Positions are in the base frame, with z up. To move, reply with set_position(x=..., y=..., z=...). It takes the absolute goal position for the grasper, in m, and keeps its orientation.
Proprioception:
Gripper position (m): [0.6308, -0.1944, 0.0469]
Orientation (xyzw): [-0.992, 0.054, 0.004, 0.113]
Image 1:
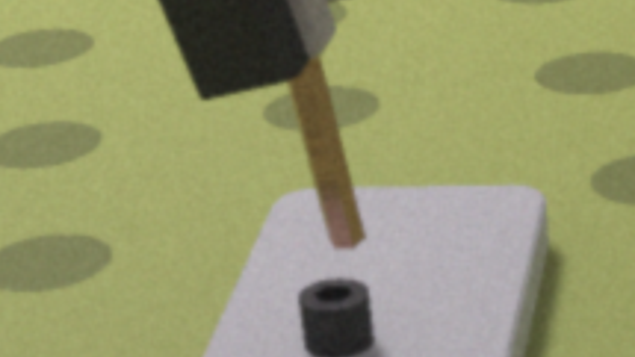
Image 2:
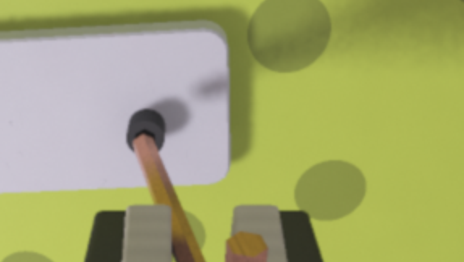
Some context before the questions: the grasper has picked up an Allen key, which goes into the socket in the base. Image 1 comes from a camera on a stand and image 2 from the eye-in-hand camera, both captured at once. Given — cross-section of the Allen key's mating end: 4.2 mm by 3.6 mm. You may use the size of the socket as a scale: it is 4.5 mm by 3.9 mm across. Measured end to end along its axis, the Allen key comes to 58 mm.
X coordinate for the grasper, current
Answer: 0.6308

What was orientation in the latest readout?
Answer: [-0.992, 0.054, 0.004, 0.113]
